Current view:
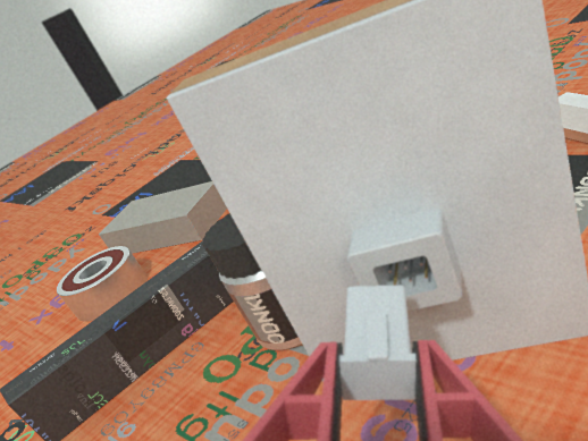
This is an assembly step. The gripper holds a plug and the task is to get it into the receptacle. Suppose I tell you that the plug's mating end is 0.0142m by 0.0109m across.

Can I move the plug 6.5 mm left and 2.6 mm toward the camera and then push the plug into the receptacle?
No. That move goes the wrong way. Swing the plug's back end 5 deg left and 2 deg away from the camera, pivoting on its tip. Twist it 18 deg counterclockwise, as seen from its back end. Shift the plug 6.5 mm right and 2.6 mm toward the camera. Then guide it straight in.
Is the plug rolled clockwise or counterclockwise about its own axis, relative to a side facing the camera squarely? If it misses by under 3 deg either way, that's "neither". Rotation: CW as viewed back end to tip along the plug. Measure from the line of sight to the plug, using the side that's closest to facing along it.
neither
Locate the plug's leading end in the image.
[376, 303]
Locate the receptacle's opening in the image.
[405, 278]
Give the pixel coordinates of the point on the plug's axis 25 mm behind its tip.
[377, 371]
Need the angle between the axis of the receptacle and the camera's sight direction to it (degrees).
36 deg
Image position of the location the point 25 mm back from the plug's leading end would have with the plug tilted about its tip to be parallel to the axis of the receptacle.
[366, 374]
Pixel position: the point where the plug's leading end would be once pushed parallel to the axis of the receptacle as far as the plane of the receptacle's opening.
[379, 283]
